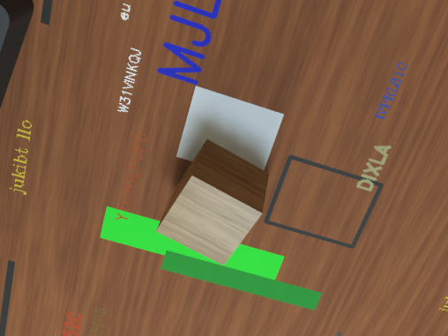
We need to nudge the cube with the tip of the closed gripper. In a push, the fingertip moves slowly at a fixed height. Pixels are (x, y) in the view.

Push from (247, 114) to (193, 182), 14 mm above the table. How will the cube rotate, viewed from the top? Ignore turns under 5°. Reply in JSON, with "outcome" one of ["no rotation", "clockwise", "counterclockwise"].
{"outcome": "counterclockwise"}
